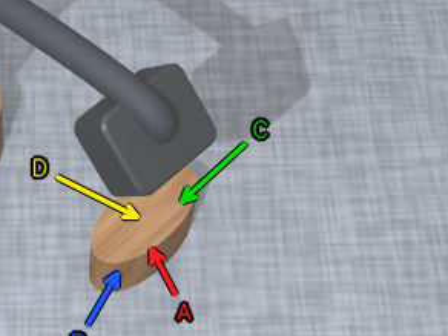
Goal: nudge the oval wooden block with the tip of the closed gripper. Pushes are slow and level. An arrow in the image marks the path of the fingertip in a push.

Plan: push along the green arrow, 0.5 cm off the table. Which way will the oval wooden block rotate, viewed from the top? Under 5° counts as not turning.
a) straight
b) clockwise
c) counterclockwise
a
